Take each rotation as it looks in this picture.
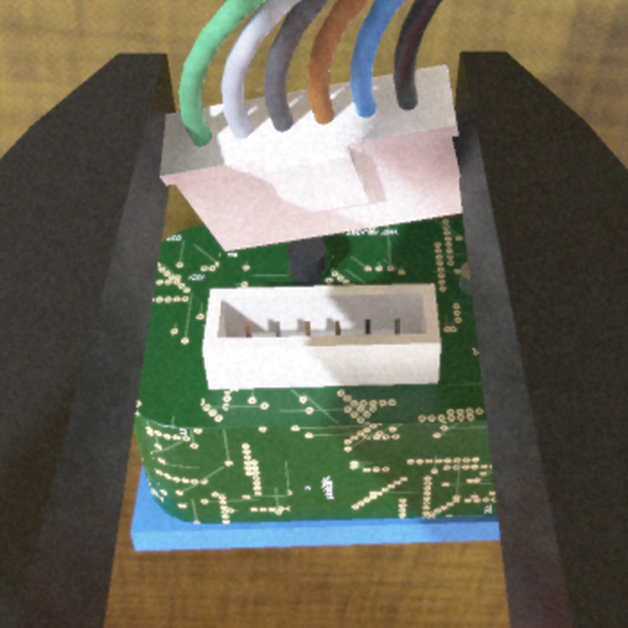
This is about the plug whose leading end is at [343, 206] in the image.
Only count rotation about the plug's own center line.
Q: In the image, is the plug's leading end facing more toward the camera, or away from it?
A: Away

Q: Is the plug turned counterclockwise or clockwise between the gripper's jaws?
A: Counterclockwise

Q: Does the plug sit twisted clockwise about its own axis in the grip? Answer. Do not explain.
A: No
